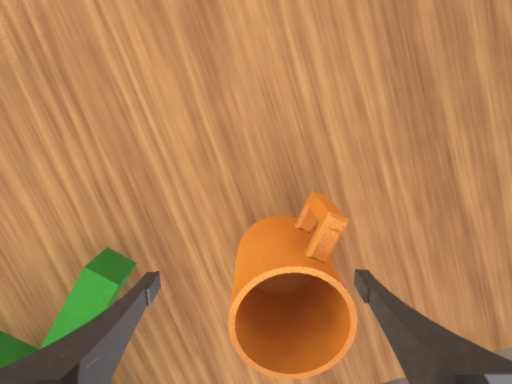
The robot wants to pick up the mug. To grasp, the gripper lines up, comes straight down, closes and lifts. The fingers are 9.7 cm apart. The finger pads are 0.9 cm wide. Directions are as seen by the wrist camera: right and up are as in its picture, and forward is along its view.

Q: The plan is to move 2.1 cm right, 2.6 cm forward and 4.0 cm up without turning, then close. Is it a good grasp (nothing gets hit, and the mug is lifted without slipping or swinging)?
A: No.

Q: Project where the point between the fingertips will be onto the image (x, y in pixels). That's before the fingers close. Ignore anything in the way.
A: (292, 197)

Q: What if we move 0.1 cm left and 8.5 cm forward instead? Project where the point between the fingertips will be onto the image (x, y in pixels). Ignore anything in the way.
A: (254, 247)

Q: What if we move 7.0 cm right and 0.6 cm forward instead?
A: (392, 274)
